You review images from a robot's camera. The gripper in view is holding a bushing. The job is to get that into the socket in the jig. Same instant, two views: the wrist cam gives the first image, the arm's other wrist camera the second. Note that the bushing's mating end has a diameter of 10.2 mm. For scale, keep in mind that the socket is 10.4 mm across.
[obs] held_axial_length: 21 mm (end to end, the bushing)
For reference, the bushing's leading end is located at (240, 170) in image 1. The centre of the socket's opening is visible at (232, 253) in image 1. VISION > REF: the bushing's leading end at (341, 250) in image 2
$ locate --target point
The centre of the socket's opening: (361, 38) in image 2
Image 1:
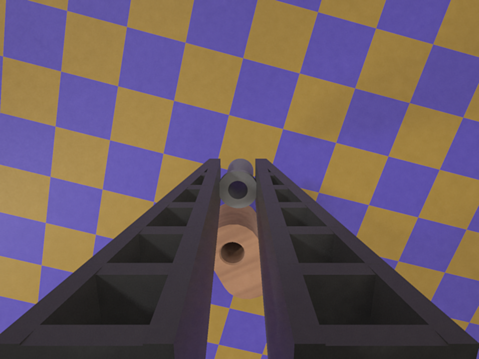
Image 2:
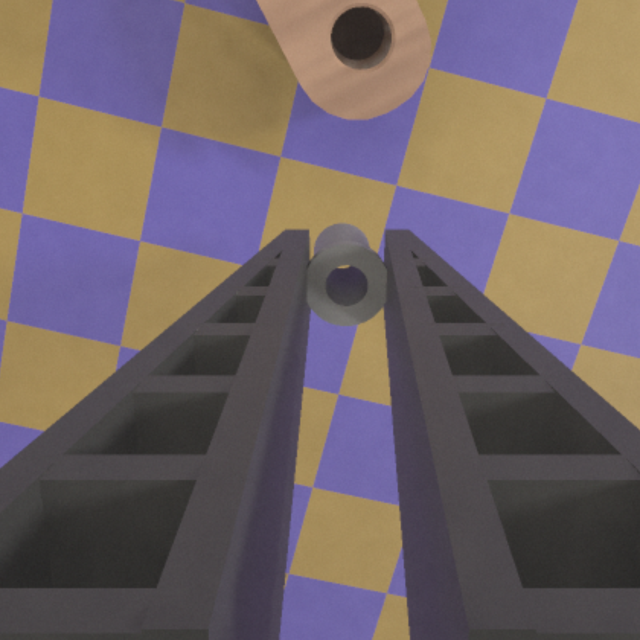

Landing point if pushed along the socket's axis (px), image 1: (240, 170)
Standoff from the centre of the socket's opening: 0.3 mm
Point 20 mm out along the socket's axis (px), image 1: (230, 280)
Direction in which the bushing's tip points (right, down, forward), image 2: [-0.05, -0.30, 0.95]
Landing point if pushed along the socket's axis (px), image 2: (341, 249)
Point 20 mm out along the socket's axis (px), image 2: (366, 45)

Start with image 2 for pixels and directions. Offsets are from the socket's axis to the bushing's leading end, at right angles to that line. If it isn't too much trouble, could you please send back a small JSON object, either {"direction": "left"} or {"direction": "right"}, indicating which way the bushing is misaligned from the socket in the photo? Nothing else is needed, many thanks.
{"direction": "left"}

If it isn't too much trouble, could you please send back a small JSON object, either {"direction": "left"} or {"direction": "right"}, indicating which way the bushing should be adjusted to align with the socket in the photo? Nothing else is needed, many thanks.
{"direction": "right"}
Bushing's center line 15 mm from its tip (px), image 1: (238, 184)
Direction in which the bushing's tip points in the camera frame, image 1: [0.05, -0.34, 0.94]
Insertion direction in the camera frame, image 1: [0.02, -0.33, 0.94]
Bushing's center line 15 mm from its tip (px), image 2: (345, 275)

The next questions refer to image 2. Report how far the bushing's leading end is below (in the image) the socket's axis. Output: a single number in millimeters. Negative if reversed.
37.3

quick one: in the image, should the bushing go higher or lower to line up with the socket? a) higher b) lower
a

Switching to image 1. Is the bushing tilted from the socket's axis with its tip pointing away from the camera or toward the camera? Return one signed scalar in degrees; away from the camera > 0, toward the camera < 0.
-1

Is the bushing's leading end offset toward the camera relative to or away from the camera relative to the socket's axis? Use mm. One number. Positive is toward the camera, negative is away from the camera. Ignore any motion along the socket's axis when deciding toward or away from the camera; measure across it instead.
37.4
